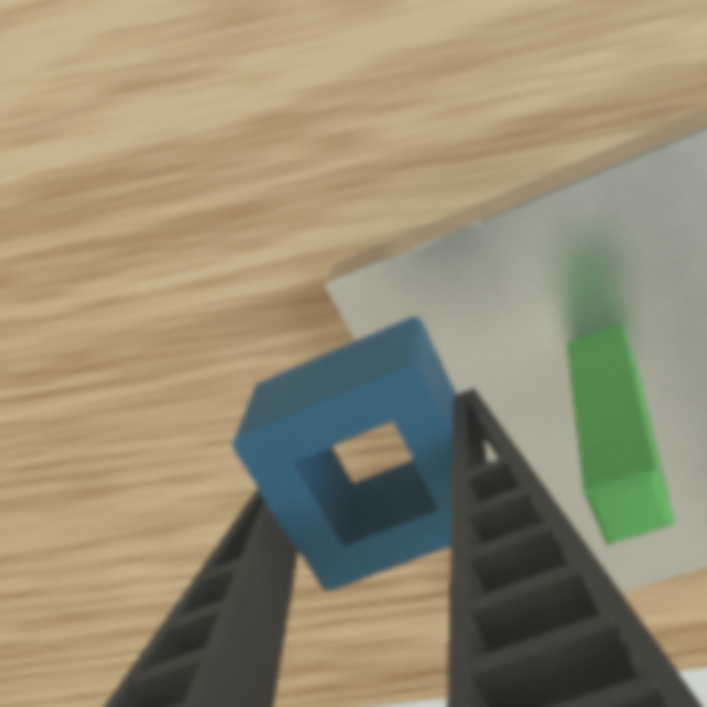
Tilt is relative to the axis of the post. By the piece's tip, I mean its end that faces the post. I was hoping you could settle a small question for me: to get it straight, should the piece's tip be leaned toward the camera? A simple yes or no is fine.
Yes

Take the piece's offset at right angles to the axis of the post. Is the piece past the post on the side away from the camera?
No

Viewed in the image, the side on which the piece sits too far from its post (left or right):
Left

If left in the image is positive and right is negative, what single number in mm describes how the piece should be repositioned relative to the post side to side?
-38.6 mm

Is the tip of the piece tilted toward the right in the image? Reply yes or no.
no

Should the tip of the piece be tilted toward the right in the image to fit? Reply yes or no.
yes

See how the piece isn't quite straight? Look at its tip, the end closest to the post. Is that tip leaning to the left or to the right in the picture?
Left
